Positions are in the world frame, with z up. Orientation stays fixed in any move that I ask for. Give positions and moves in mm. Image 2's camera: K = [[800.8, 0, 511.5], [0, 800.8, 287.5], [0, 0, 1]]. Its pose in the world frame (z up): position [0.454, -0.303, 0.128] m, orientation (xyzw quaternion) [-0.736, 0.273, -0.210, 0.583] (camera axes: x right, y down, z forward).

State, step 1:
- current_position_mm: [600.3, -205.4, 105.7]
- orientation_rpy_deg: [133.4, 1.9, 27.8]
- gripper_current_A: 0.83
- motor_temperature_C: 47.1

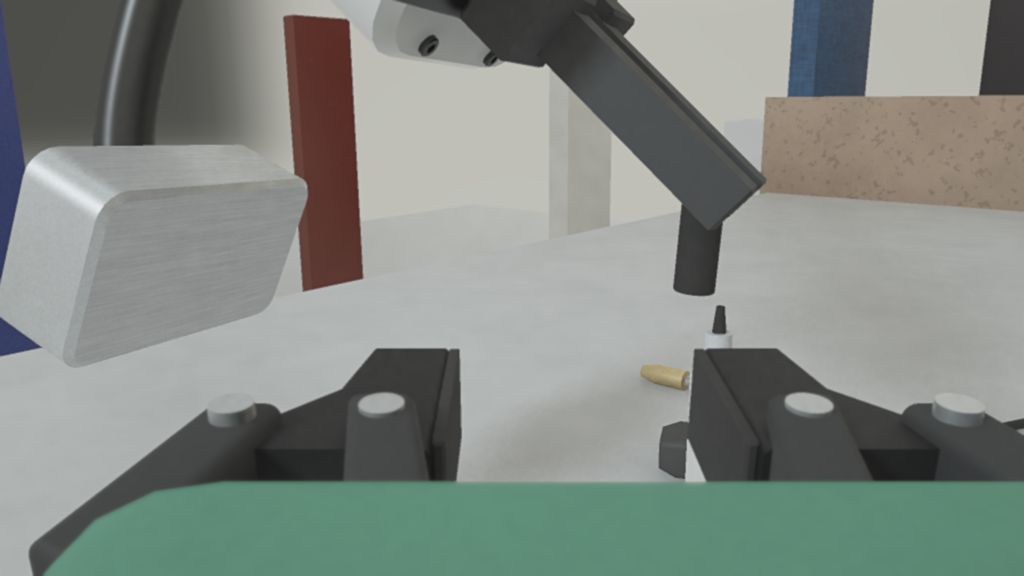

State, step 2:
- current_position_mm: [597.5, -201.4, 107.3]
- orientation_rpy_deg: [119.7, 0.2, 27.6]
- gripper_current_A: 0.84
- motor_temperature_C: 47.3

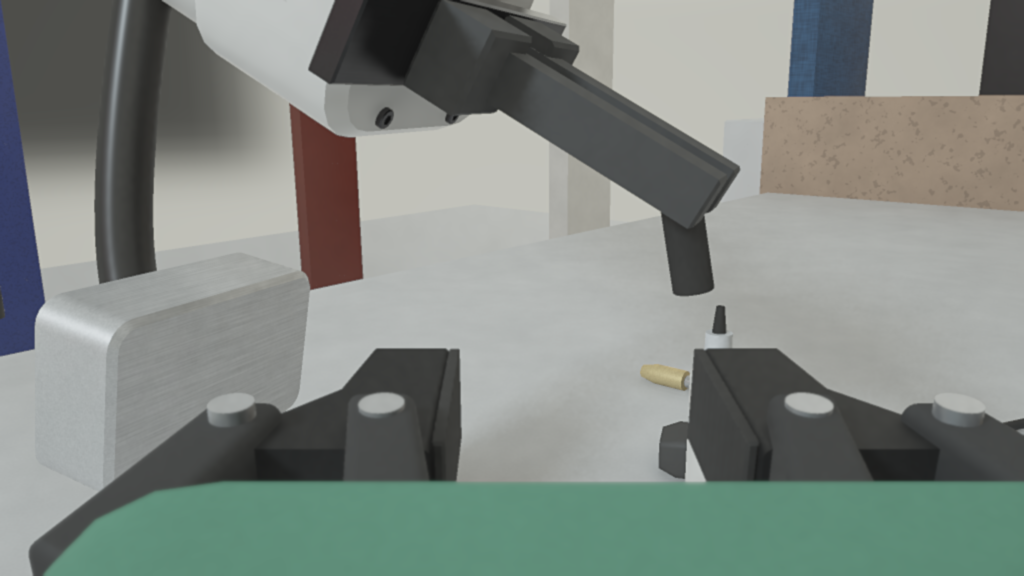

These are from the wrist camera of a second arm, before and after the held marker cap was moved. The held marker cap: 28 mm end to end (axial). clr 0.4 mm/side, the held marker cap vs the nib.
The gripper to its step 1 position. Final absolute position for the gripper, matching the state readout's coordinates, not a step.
[600.3, -205.4, 105.7]
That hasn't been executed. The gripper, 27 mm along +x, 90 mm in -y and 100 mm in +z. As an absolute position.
[624.5, -291.4, 207.3]
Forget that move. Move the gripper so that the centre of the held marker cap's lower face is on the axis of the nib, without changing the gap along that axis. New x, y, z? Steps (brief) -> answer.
Now at [597.5, -201.4, 107.3]
Move by [-3.4, -9.5, 0.0]
x: 597.5 - 3.4 = 594.1
y: -201.4 - 9.5 = -210.9
z: 107.3 + 0.0 = 107.3
Answer: [594.1, -210.9, 107.3]
